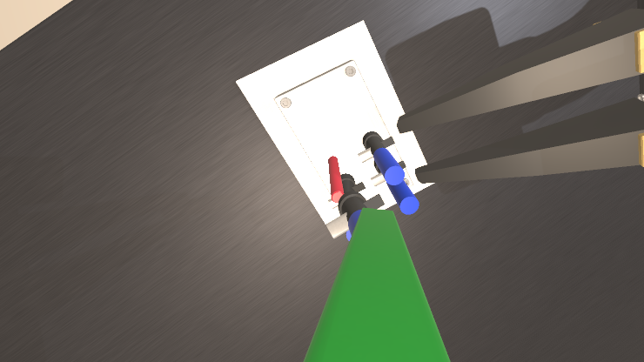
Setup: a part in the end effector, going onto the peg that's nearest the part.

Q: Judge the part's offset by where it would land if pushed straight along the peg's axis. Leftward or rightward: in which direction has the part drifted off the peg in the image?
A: Rightward

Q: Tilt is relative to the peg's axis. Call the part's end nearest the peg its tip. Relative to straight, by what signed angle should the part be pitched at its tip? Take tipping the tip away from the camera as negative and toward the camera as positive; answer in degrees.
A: +16°

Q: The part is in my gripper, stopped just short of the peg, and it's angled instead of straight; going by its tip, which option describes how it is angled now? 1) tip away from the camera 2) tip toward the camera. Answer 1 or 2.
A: 1
